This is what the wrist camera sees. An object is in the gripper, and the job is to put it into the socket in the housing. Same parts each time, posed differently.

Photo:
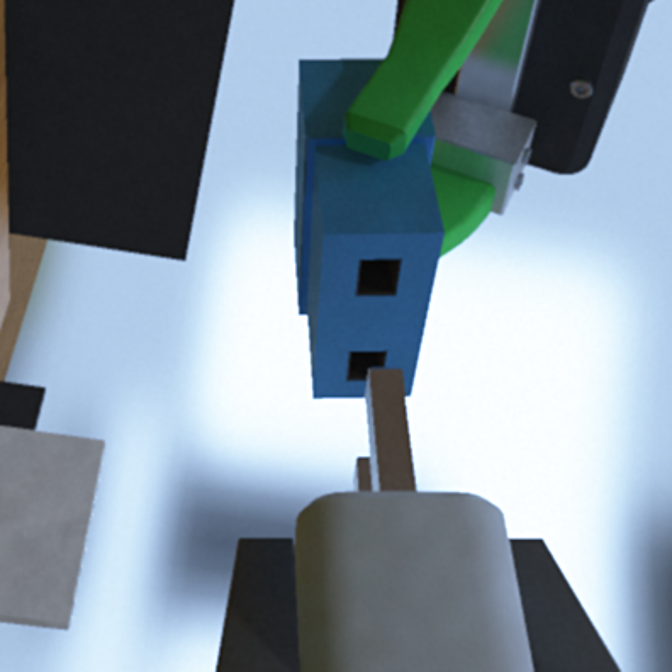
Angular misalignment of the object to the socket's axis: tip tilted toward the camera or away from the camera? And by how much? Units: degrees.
Toward, 1 degree
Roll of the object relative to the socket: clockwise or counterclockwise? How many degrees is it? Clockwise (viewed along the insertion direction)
0 degrees
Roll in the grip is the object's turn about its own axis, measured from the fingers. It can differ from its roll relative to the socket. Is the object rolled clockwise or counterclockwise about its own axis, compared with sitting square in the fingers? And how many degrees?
0 degrees
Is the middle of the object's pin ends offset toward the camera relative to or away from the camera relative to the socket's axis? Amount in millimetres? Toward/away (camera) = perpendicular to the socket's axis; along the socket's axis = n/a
Toward, 6 mm
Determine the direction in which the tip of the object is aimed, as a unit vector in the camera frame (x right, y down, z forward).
[0.00, -0.71, 0.71]

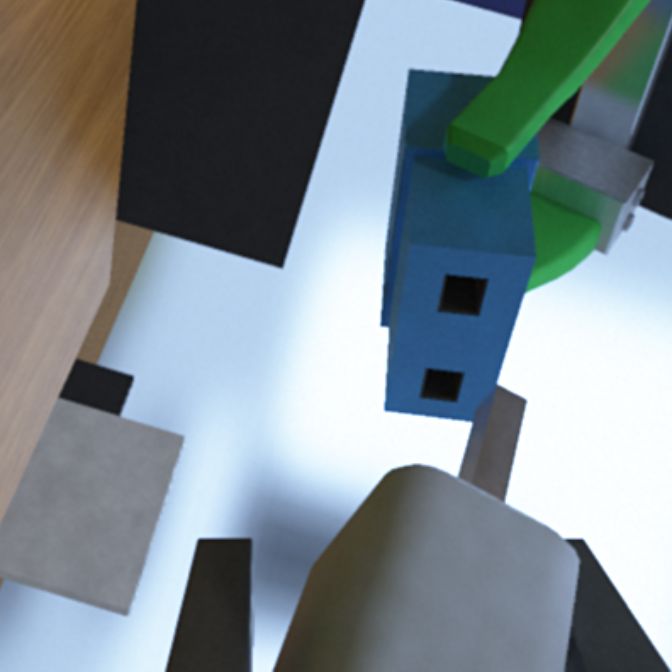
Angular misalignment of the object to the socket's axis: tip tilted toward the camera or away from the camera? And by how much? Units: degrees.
Away, 6 degrees
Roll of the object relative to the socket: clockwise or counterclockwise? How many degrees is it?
Clockwise, 15 degrees
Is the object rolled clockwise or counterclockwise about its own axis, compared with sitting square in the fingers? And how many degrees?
Clockwise, 17 degrees
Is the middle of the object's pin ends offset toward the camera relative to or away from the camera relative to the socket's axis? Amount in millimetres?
Toward, 3 mm
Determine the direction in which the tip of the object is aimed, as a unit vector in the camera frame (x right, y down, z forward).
[0.38, -0.58, 0.72]

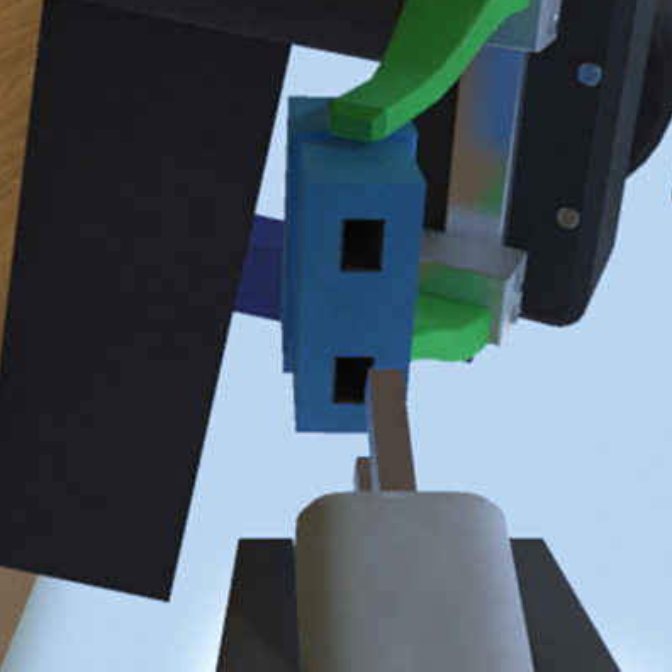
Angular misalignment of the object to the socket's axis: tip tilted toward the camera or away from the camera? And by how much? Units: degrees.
Toward, 24 degrees
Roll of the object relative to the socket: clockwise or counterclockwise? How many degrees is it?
Counterclockwise, 1 degree
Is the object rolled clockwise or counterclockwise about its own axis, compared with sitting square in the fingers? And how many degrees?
0 degrees
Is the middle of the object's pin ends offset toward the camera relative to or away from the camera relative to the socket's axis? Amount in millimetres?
Away, 7 mm
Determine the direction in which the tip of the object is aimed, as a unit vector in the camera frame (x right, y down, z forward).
[0.00, -0.71, 0.71]

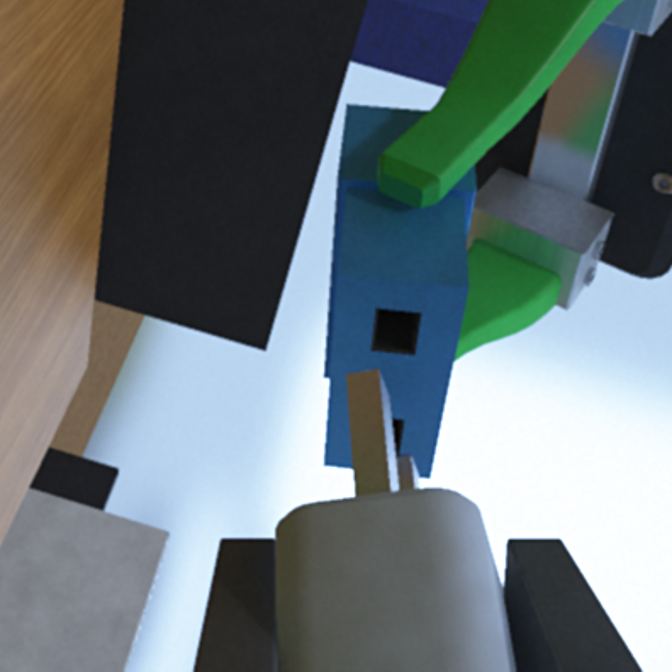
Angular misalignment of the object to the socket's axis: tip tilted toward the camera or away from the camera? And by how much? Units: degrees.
Toward, 8 degrees
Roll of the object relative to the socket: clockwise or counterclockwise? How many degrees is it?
Counterclockwise, 16 degrees
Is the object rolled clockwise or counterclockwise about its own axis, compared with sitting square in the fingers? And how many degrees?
Counterclockwise, 16 degrees
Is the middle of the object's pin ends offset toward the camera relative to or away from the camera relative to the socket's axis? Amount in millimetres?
Toward, 3 mm
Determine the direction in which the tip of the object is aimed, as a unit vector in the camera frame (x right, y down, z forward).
[0.00, -0.71, 0.71]

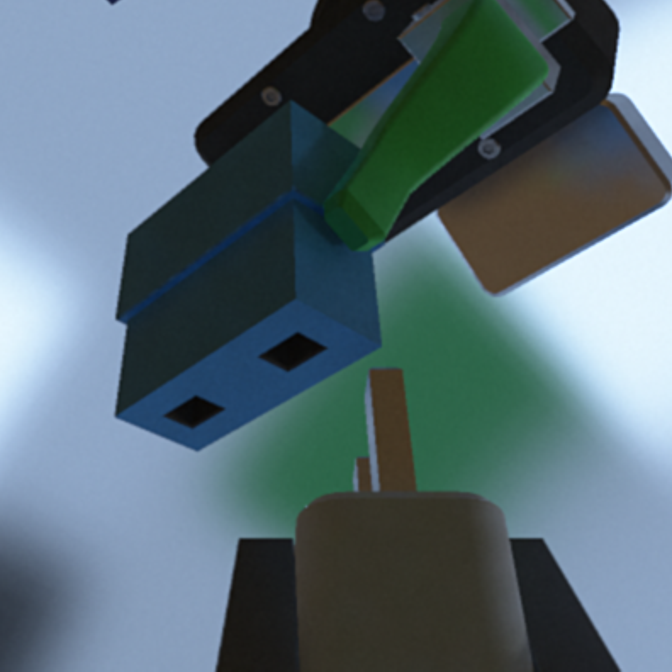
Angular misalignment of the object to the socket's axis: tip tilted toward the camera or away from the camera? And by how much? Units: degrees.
0 degrees
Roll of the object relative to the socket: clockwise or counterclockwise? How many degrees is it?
Counterclockwise, 42 degrees
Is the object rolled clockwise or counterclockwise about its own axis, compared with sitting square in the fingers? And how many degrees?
0 degrees
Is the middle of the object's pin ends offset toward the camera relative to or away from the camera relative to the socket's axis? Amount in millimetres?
Toward, 8 mm
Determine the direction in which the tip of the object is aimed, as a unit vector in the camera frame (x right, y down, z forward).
[0.00, -0.71, 0.71]

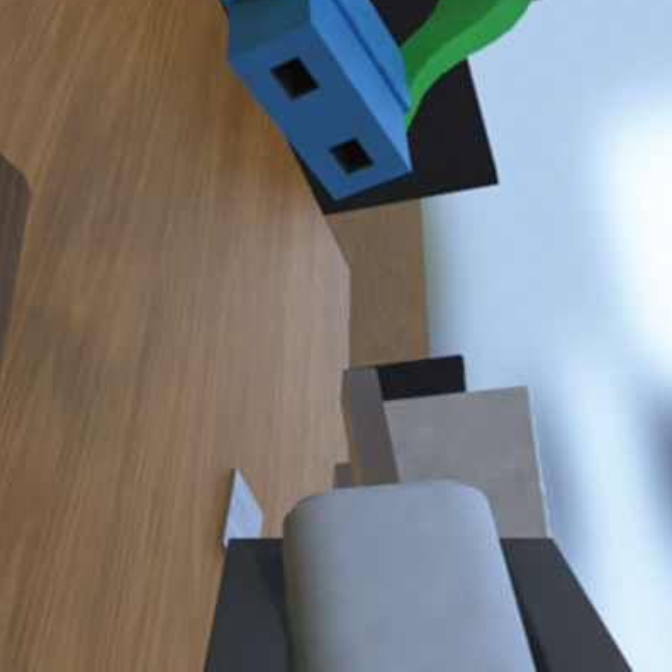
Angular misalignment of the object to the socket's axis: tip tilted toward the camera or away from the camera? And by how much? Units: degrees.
Away, 2 degrees
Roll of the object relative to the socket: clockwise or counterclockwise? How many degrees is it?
Clockwise, 30 degrees
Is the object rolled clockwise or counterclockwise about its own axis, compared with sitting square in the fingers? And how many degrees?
0 degrees
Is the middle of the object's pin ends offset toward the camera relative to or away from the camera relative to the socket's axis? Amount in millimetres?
Toward, 2 mm
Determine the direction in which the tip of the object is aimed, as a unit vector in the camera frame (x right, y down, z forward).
[-0.09, -0.67, 0.74]

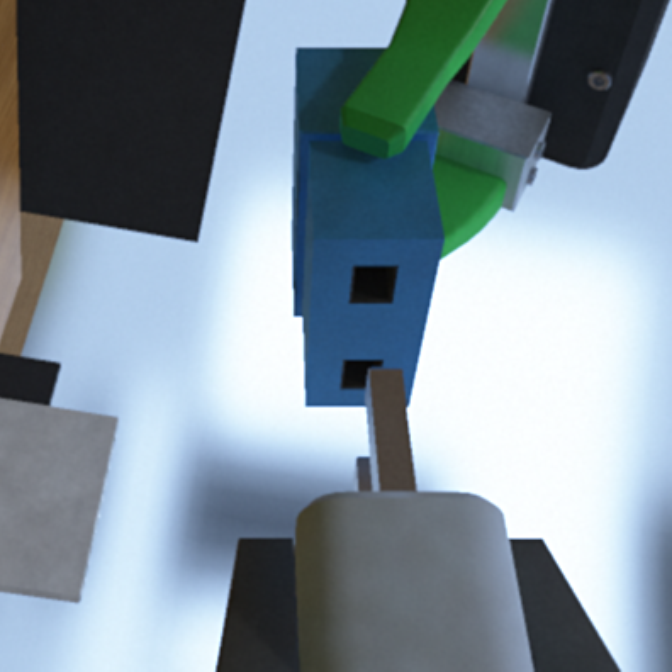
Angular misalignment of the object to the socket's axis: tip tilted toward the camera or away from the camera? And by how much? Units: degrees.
0 degrees
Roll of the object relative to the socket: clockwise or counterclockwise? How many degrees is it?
0 degrees
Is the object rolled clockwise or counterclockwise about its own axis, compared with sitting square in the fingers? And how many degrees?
0 degrees
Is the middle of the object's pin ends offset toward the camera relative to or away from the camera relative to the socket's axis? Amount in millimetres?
0 mm
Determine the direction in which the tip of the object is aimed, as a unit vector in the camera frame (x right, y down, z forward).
[0.00, -0.71, 0.71]

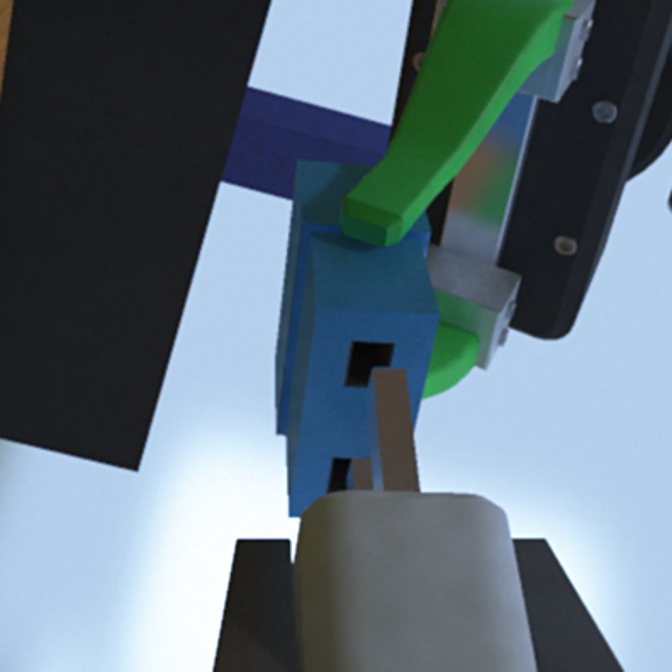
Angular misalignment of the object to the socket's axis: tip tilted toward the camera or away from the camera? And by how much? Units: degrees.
Toward, 15 degrees
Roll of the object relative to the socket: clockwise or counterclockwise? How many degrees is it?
Counterclockwise, 2 degrees
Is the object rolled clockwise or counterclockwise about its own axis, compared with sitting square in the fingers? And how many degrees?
Clockwise, 3 degrees
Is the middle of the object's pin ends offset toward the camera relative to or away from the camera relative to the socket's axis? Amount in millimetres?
Toward, 8 mm
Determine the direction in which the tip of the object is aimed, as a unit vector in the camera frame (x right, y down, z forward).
[0.00, -0.71, 0.71]
